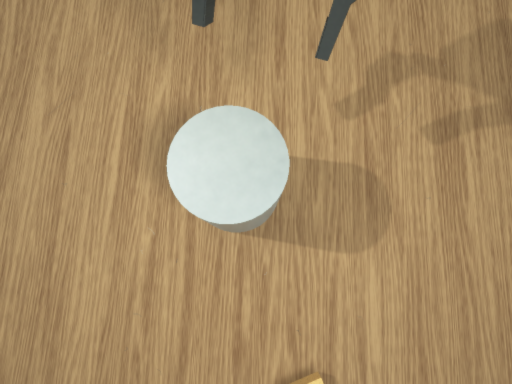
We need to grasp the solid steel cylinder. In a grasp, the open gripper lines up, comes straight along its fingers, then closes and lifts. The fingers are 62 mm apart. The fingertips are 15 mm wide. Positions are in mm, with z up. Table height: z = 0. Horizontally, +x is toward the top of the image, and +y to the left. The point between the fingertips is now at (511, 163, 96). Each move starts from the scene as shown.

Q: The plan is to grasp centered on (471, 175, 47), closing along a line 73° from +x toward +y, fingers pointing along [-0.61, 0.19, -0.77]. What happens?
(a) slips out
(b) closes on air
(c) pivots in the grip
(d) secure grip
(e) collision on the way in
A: a

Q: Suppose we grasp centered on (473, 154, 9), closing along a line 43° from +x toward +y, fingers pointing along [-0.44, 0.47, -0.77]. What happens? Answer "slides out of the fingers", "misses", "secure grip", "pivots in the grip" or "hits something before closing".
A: misses

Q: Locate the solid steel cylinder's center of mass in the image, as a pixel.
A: (233, 179)

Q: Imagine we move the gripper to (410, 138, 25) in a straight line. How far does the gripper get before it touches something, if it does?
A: About 46 mm

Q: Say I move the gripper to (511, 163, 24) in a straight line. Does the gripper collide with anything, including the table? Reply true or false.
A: false
